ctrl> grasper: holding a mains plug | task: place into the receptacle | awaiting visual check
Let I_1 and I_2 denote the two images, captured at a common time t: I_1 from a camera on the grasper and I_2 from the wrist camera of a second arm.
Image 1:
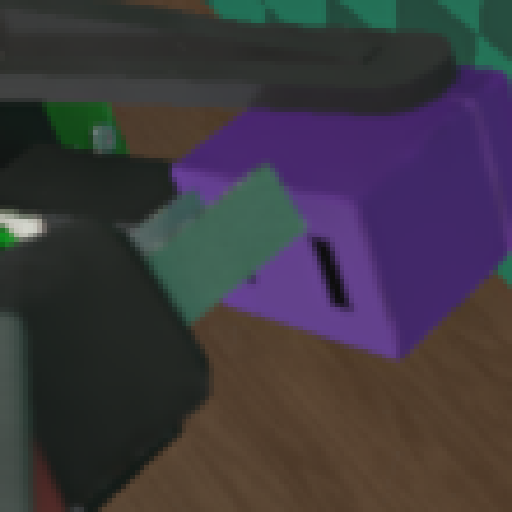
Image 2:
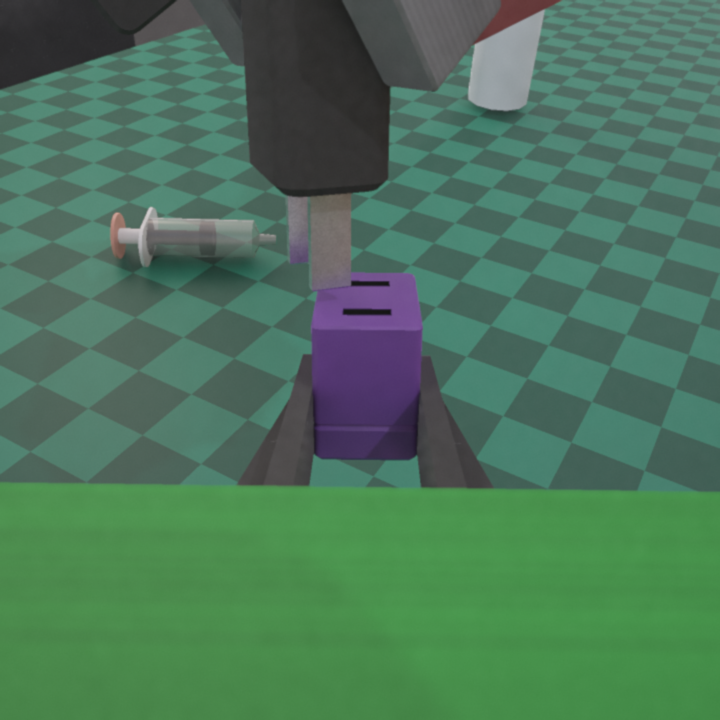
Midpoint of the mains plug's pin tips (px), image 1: (247, 206)
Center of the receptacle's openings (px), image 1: (281, 260)
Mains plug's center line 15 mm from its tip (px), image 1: (122, 304)
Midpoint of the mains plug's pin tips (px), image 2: (318, 274)
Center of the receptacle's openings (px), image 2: (367, 297)
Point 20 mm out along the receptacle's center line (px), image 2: (368, 172)
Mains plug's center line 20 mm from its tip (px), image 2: (315, 149)
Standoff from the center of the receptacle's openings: 0.0030 m
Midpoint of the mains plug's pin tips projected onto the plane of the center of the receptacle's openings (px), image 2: (318, 292)
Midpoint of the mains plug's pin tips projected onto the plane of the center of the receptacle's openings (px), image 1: (270, 188)
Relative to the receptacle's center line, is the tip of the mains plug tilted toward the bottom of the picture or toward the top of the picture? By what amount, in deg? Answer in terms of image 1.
0°
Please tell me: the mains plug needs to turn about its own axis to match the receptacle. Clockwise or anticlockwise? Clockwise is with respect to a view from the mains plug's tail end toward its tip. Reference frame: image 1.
Clockwise
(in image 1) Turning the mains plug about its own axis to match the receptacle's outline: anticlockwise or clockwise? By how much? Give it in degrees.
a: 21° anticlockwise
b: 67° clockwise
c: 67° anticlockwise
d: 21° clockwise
d
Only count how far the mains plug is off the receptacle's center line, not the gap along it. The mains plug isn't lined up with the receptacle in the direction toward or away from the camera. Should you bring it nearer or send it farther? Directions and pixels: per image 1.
Farther
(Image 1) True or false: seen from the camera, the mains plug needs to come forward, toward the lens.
False
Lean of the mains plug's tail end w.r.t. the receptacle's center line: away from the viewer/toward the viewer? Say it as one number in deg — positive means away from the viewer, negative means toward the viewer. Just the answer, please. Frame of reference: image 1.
1
